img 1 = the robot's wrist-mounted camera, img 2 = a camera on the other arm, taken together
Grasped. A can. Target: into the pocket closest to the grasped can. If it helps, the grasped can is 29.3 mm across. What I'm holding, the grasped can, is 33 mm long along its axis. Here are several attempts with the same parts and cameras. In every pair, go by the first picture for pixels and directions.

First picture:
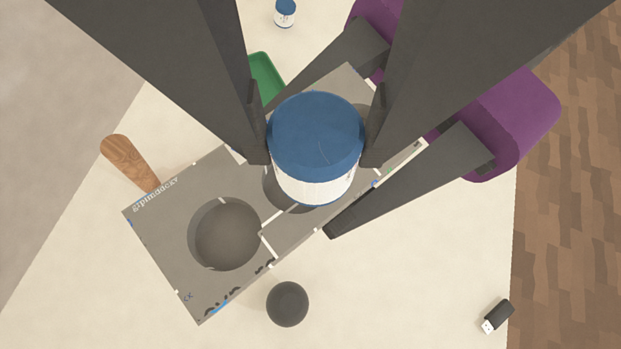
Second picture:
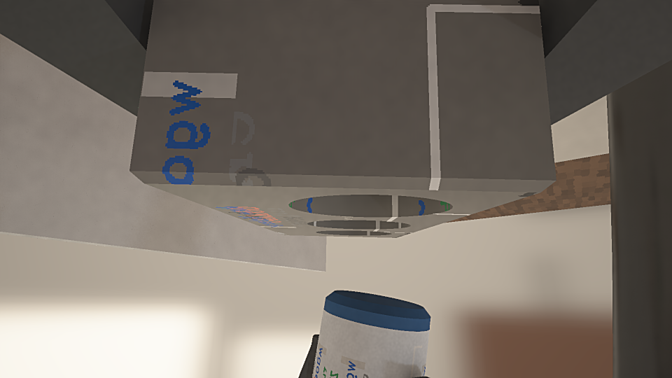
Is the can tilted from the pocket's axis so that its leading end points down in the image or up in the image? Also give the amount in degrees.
6° down

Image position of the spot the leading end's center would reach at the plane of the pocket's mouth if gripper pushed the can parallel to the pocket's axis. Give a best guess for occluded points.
(310, 184)

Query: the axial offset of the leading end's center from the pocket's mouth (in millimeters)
21

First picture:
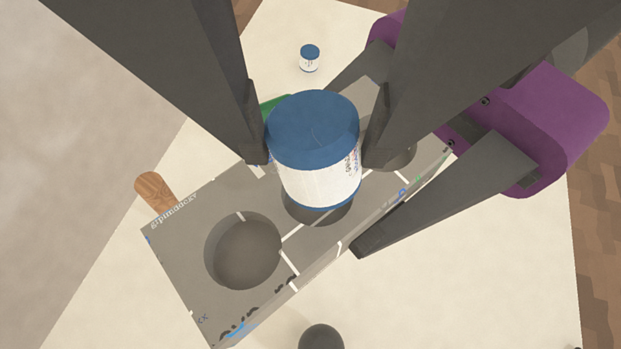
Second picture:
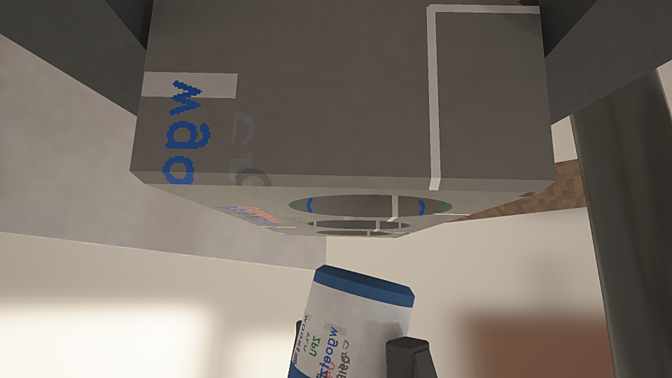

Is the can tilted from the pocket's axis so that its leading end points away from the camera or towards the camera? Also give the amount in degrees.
11° towards

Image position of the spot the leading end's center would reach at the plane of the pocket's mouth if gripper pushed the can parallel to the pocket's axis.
(322, 193)

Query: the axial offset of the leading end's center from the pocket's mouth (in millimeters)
15
